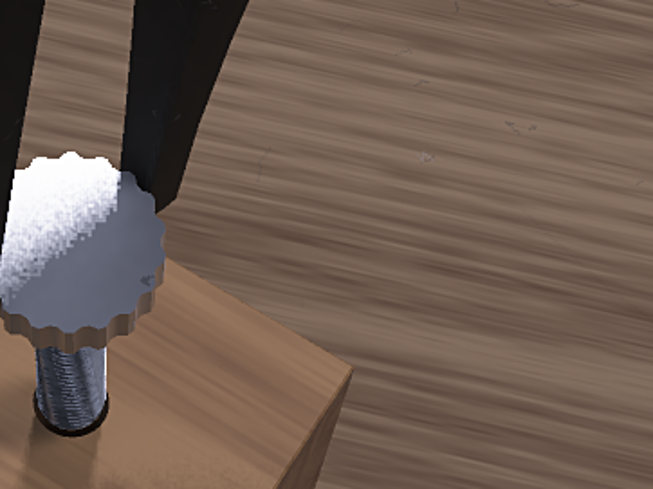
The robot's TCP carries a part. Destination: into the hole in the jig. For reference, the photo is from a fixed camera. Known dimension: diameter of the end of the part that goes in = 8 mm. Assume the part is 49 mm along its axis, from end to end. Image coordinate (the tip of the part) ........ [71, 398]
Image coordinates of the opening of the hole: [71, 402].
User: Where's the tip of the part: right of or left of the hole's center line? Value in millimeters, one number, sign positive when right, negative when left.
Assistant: 0.0
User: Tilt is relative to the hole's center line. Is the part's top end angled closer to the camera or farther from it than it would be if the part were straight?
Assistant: It's angled closer to the camera.
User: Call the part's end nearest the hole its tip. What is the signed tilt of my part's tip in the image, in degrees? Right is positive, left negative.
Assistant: 3°
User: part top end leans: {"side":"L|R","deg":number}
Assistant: {"side":"L","deg":3}
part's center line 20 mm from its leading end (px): [70, 340]
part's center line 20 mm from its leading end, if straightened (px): [83, 316]
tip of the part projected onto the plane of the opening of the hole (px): [70, 407]
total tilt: 9°
